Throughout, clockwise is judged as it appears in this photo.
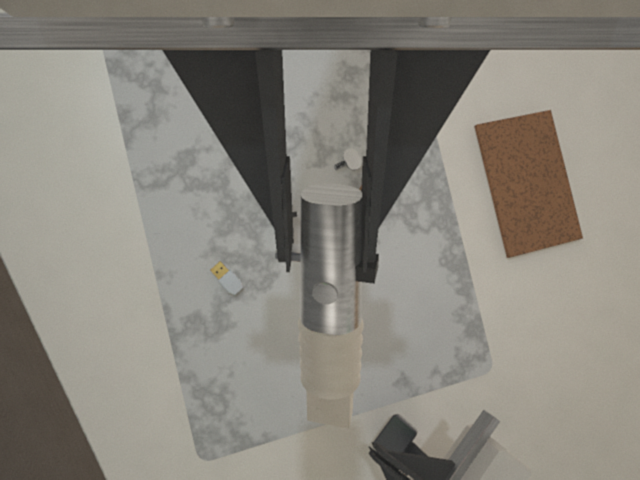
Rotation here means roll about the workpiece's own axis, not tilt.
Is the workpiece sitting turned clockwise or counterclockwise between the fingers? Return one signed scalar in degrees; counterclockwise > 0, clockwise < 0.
-13
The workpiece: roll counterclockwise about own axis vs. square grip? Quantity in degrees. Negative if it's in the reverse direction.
-13
